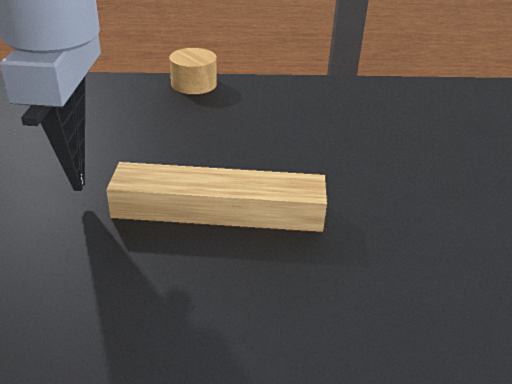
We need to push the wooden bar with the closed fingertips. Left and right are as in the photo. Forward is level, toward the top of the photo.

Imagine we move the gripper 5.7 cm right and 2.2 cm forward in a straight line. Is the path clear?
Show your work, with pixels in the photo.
Path of the gripper's tip: (79, 187) to (160, 173)
Height above the table: 1.2 cm to 1.2 cm
After 2.7 cm, a finger hits the wooden bar at (118, 166).
Answer: No.
